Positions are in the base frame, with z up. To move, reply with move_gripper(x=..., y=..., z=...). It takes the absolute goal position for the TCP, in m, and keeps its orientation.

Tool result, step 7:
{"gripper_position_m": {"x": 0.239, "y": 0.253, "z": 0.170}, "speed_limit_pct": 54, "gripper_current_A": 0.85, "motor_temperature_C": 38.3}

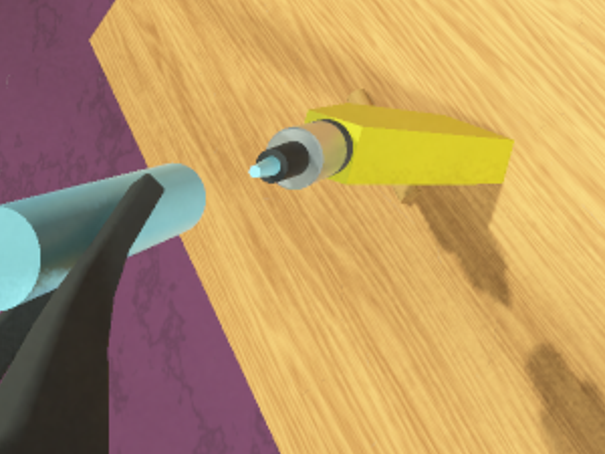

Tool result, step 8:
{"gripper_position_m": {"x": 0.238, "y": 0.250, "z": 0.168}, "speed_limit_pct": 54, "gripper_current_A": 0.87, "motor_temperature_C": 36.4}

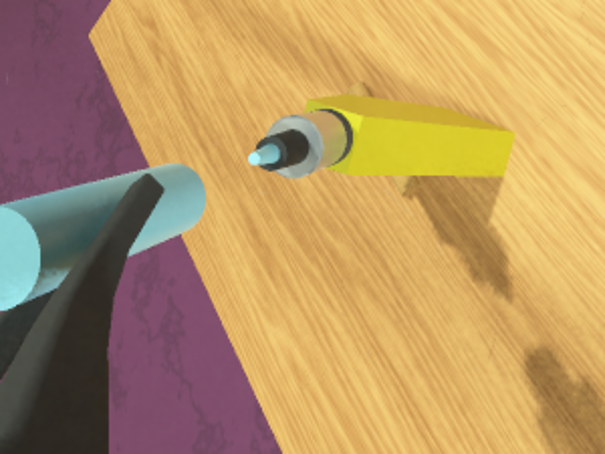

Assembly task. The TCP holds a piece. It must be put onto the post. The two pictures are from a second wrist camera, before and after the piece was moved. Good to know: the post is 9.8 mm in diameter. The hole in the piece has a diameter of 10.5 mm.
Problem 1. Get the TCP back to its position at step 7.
move_gripper(x=0.239, y=0.253, z=0.170)

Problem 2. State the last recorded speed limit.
54%

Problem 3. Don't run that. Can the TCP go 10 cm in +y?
move_gripper(x=0.238, y=0.350, z=0.168)
